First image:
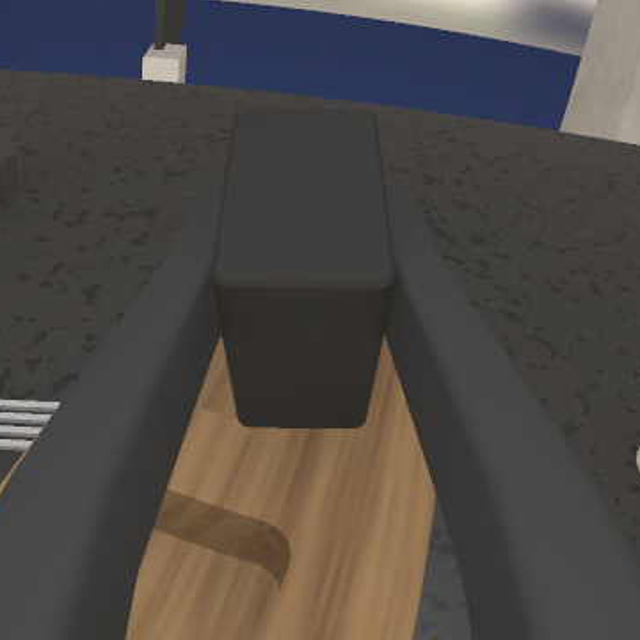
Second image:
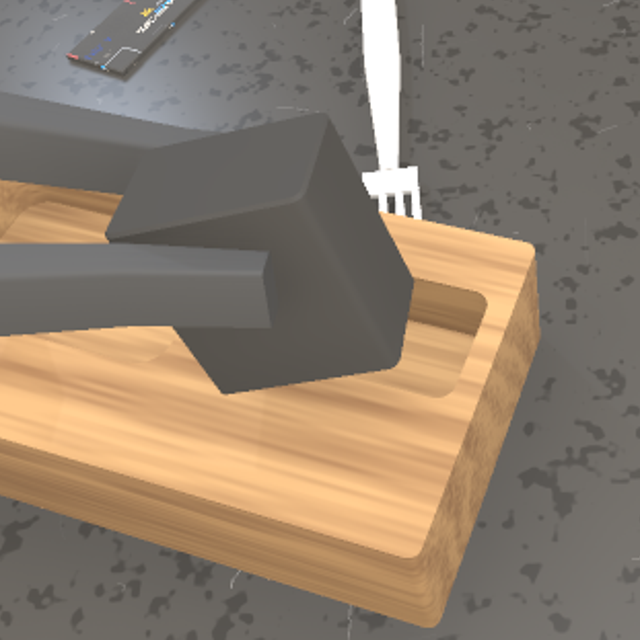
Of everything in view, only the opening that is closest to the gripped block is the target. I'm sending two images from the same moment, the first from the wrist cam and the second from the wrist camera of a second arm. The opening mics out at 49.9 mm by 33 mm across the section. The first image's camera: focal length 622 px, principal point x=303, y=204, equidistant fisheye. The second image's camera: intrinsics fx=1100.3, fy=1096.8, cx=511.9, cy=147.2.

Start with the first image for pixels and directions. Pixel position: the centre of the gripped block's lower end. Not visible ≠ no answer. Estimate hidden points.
x=302, y=344

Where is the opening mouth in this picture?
x=248, y=348

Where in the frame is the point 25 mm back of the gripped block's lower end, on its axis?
x=303, y=282

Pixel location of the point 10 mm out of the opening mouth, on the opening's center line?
x=251, y=321

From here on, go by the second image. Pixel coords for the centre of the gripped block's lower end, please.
x=319, y=336

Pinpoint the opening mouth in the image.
x=380, y=324

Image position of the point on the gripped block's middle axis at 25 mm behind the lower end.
x=275, y=265

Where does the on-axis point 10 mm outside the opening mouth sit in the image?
x=374, y=301

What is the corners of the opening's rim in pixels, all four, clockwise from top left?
x=319, y=255, x=492, y=295, x=449, y=402, x=264, y=354

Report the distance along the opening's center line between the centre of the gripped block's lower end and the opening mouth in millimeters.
13.9 mm

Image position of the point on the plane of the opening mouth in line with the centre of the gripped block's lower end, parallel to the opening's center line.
x=329, y=367

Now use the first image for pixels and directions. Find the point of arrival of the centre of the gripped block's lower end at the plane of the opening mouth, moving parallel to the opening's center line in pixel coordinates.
x=295, y=382

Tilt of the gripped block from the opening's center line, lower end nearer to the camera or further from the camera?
Further

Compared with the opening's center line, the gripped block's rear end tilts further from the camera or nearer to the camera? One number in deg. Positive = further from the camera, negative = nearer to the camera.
-15

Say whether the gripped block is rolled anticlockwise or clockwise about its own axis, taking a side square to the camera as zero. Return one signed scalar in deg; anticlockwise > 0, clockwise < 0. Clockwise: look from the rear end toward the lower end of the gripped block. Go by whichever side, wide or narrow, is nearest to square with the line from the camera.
0

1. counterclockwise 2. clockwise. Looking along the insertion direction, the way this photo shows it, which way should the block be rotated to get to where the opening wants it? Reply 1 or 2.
2

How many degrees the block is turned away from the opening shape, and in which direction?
15° counterclockwise

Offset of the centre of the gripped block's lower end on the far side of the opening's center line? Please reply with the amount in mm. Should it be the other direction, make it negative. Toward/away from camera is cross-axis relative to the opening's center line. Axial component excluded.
-10.2

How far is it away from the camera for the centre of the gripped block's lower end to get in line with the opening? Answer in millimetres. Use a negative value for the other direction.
+10.2

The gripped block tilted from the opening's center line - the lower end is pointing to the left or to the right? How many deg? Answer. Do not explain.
6° right

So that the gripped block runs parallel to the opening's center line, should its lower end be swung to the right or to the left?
Left
